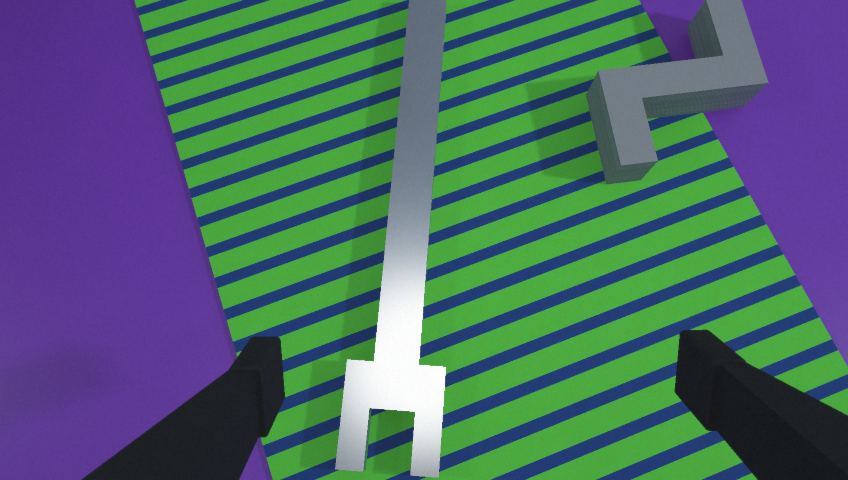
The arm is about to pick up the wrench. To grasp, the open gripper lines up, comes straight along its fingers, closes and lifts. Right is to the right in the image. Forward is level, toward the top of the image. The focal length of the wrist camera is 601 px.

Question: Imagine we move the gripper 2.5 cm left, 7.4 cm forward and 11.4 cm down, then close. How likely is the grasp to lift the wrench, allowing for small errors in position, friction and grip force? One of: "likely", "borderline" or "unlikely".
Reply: unlikely

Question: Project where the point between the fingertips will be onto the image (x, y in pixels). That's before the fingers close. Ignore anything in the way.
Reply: (401, 225)

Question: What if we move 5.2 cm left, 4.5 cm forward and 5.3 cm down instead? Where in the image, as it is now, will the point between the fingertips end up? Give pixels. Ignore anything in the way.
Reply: (319, 251)

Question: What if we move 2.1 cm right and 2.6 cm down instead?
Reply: (544, 372)

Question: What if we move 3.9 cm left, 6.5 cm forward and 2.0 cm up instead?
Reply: (324, 97)

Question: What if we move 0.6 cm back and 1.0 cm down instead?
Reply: (477, 390)

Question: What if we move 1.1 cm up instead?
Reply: (483, 361)

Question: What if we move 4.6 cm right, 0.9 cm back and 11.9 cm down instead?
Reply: (561, 408)
